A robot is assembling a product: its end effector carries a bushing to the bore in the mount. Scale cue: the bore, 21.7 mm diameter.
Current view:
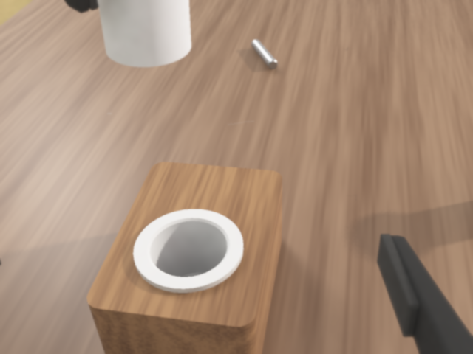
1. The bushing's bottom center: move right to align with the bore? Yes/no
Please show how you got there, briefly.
Bottom at [148, 46], bore at [188, 245]
Gap along the axis ≈ 59.5 mm
Pushed straight in, it lands at [179, 243]
Its miss has a component of 9.0 px left
Scale that way ≈ 3.61 px/mm
Offset = 9.0 / 3.61 = 2.5 mm
Answer: yes

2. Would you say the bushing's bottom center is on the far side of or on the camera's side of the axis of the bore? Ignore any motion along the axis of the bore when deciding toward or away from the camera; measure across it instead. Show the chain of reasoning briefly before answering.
Bottom at [148, 46], bore at [188, 245]
Gap along the axis ≈ 59.5 mm
Pushed straight in, it lands at [179, 243]
Its miss has a component of 3.5 px away from the camera
Scale that way ≈ 2.54 px/mm
Offset = 3.5 / 2.54 = 1.4 mm
Answer: far side

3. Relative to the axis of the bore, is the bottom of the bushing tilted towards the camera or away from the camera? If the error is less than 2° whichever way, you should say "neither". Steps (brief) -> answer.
If it were straight, the bushing would be seen about 65° from end-on
It's seen about 64° from end-on
Its top leans 65 - 64 = 1° towards the camera, so its bottom points away from the camera
Answer: neither

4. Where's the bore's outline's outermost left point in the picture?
[149, 252]

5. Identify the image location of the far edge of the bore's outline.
[184, 219]

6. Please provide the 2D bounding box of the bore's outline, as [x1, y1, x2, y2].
[149, 219, 227, 275]

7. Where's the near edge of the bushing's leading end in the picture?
[151, 66]

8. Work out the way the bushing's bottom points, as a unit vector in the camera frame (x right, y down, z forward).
[-0.01, 0.77, 0.64]

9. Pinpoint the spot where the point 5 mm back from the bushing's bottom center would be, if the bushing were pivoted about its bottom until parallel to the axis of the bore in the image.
[145, 24]

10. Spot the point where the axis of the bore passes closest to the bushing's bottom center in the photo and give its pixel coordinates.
[160, 48]
